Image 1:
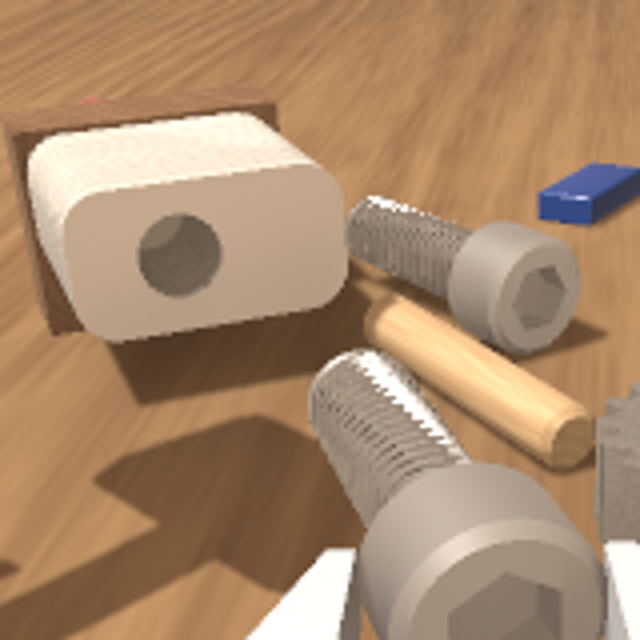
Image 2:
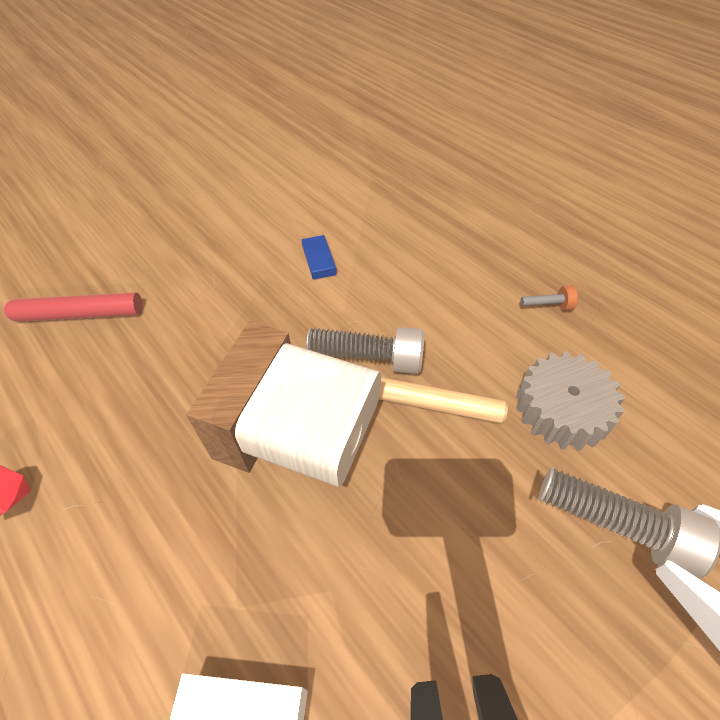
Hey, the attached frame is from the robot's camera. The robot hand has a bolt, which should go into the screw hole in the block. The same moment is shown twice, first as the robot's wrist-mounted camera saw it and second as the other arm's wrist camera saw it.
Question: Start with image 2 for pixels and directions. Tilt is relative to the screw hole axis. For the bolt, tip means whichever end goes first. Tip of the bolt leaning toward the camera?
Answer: No

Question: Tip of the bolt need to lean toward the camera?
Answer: Yes

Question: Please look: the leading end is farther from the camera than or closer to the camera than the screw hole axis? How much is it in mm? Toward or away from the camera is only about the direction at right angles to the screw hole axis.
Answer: farther, 1.5 mm

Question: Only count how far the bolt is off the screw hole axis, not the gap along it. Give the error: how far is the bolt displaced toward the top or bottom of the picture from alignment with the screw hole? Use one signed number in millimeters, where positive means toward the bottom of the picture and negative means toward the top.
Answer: -7.8 mm

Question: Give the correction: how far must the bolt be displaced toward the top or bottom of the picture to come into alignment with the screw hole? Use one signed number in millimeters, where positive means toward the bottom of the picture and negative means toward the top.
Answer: +7.8 mm

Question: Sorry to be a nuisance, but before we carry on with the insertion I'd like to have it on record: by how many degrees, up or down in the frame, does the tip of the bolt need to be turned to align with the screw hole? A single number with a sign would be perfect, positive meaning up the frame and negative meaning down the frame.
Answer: -4°

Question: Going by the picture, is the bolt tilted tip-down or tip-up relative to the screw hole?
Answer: tip-up
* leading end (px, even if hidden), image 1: (359, 399)
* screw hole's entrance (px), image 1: (180, 256)
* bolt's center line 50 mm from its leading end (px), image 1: (466, 567)
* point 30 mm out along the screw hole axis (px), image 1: (218, 305)
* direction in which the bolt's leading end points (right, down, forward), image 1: [-0.29, -0.50, 0.82]
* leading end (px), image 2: (544, 483)
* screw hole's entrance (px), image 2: (355, 438)
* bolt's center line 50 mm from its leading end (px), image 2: (669, 535)
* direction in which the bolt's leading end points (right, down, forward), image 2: [-0.90, -0.35, 0.26]
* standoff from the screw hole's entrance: 83.2 mm
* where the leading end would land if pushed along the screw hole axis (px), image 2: (361, 422)
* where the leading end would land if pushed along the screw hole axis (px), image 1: (218, 240)

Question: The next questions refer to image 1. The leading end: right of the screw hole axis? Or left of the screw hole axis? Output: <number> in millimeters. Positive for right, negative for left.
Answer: 7.5

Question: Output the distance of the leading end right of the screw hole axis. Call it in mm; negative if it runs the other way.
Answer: 7.5
